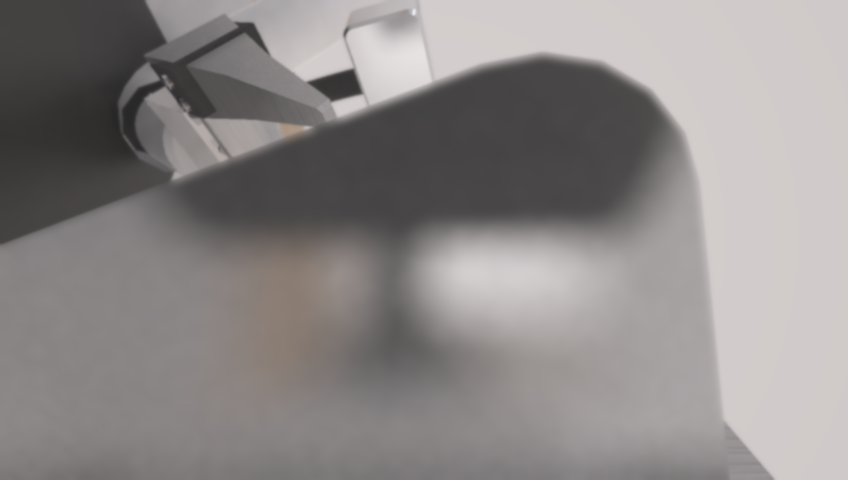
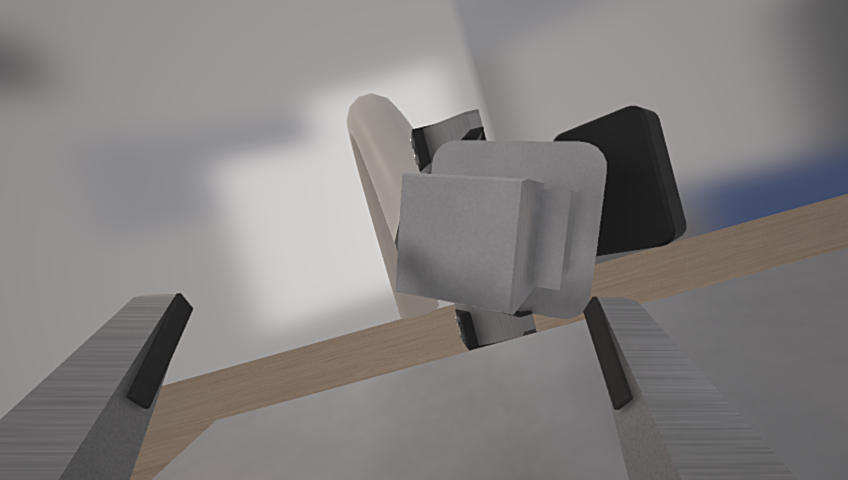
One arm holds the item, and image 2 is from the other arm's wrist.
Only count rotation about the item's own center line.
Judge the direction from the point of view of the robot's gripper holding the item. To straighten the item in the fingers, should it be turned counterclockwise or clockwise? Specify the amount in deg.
20.3° clockwise
